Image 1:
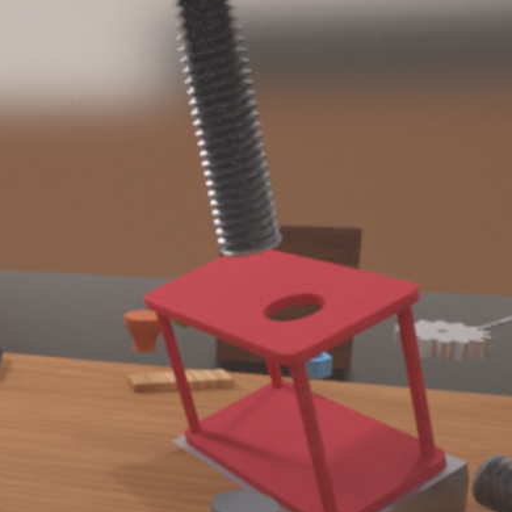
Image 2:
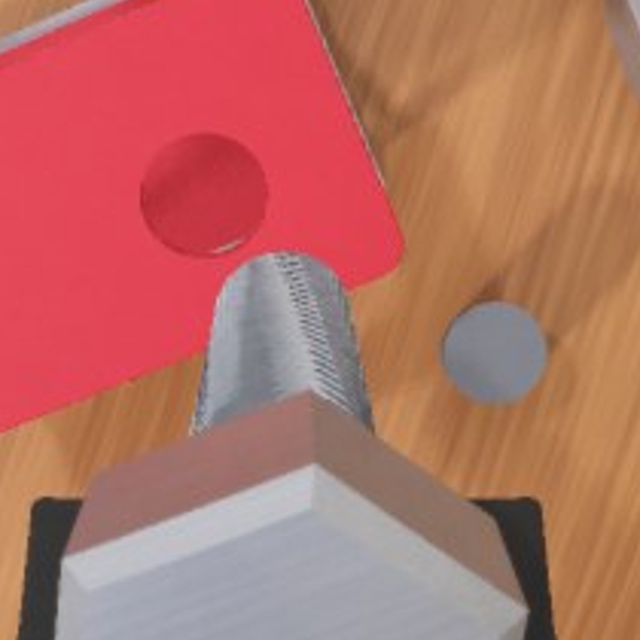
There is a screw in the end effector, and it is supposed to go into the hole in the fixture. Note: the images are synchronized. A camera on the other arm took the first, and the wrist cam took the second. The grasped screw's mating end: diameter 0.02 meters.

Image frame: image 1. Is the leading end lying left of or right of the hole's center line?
left

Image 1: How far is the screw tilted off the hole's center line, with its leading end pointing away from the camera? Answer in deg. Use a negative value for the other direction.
-3.3

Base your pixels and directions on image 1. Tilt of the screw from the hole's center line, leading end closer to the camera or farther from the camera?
closer

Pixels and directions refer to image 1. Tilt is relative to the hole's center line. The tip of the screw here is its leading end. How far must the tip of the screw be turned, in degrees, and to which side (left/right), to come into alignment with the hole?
2.2 degrees, right

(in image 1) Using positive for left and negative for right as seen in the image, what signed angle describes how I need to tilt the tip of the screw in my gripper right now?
-2.2°

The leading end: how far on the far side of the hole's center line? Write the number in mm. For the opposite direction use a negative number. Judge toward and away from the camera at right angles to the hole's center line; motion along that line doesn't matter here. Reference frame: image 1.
-13.4

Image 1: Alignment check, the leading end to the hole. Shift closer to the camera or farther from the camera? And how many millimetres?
13.4 mm farther
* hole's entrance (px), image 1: [293, 307]
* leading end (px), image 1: [251, 247]
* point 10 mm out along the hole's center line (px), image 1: [287, 281]
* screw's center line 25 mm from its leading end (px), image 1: [236, 171]
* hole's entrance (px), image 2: [204, 196]
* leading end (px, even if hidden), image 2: [283, 315]
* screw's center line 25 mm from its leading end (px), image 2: [283, 362]
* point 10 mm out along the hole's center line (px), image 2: [203, 209]
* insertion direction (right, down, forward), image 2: [-0.05, -0.15, 0.99]
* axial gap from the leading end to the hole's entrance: 29.9 mm
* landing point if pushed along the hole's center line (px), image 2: [274, 263]
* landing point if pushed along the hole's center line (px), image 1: [270, 329]

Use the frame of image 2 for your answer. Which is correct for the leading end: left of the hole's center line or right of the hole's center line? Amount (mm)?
11.5 mm right
